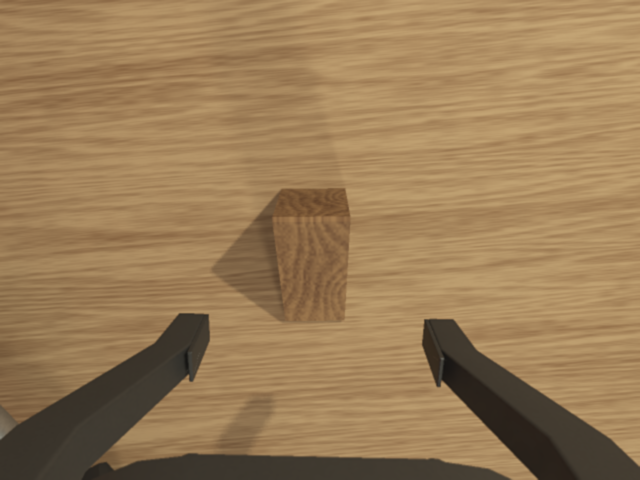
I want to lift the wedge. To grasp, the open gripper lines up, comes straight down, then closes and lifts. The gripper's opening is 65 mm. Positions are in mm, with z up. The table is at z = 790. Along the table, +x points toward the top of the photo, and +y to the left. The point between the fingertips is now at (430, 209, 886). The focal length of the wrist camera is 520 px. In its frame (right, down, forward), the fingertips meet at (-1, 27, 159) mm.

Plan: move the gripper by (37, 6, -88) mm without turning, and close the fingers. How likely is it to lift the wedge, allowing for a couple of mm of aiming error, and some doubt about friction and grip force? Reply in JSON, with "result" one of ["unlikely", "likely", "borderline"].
{"result": "unlikely"}
